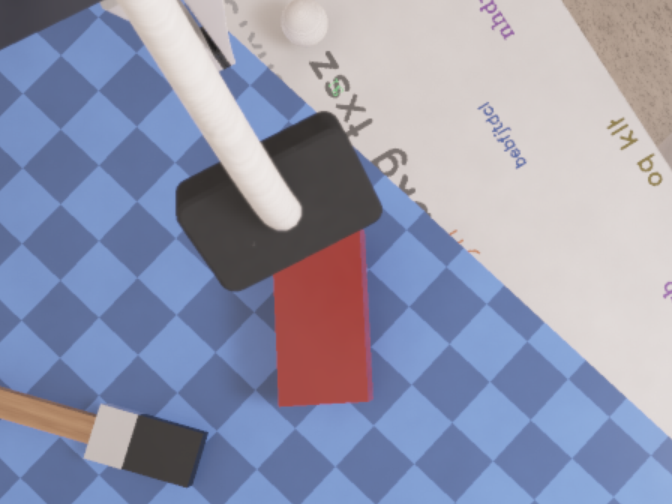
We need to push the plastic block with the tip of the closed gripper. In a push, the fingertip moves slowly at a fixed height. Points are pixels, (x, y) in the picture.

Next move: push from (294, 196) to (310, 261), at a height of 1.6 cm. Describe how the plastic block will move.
It slides along with almost no turn.

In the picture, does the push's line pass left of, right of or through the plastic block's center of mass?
Through it

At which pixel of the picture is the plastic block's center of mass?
(323, 315)

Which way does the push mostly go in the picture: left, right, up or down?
down
